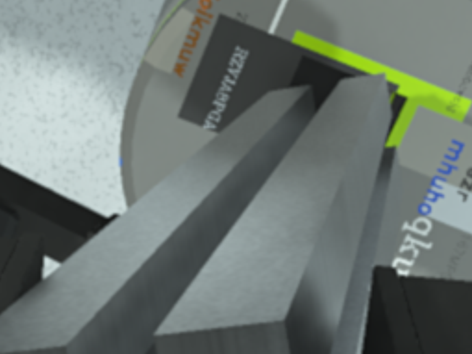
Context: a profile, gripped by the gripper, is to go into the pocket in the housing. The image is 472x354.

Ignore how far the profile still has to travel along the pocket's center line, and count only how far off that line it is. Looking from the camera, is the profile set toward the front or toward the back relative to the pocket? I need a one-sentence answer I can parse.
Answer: It is set toward the front.
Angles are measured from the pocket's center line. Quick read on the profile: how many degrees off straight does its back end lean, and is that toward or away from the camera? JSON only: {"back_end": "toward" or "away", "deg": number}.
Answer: {"back_end": "toward", "deg": 10}
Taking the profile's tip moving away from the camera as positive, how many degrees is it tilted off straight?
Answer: 10°
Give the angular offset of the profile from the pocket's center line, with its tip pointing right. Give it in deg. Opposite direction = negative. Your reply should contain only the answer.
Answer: +6
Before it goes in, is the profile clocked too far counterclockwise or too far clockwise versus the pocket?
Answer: counterclockwise
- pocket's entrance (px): [332, 127]
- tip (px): [335, 139]
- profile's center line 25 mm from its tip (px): [318, 172]
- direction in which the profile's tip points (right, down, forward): [0.22, -0.20, 0.95]
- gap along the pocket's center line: 9.1 mm
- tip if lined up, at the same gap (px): [336, 146]
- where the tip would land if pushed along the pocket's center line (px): [331, 120]
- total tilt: 11°
